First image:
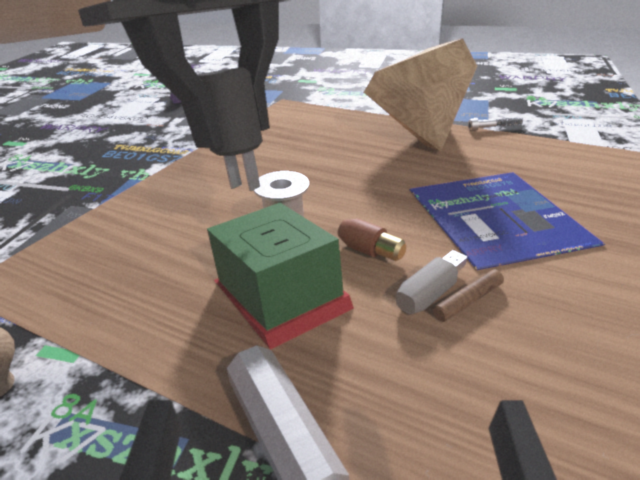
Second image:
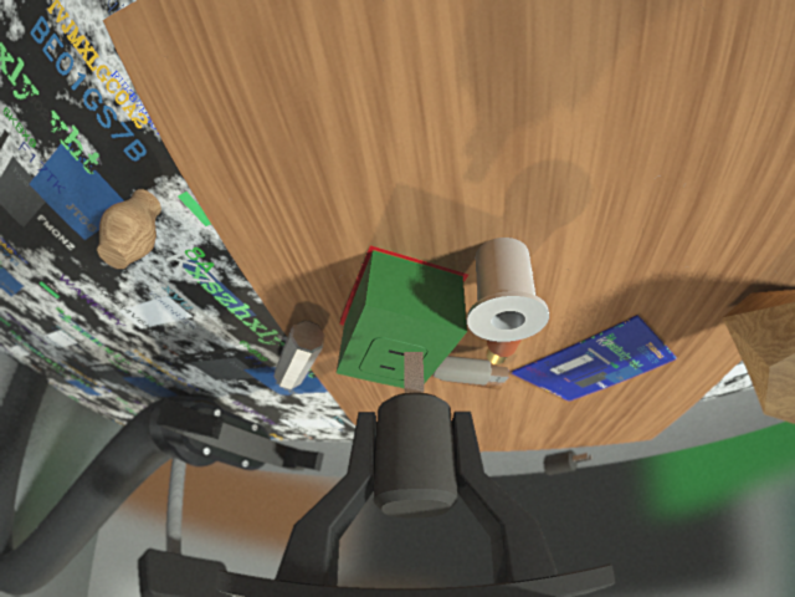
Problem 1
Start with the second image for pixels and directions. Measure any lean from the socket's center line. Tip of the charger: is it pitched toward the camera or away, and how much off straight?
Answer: Away, 6°
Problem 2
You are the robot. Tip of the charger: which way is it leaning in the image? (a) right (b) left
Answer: b
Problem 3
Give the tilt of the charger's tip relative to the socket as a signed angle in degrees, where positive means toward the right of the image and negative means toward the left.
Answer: -2°
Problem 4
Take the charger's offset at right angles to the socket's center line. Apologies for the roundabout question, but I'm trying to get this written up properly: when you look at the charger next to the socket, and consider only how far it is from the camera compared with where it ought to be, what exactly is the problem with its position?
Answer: It's too close to the camera
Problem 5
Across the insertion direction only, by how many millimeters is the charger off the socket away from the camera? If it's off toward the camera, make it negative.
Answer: -23 mm
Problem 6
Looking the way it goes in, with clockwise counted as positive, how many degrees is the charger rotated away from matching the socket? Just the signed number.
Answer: -20
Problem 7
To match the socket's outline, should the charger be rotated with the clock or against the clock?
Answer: with
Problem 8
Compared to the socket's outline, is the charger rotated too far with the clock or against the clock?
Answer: against
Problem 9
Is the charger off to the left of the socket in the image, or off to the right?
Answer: It's off to the right.
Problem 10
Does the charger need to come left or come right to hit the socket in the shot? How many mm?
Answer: Left, 8 mm
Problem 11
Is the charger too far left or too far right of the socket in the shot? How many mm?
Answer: Right, 8 mm
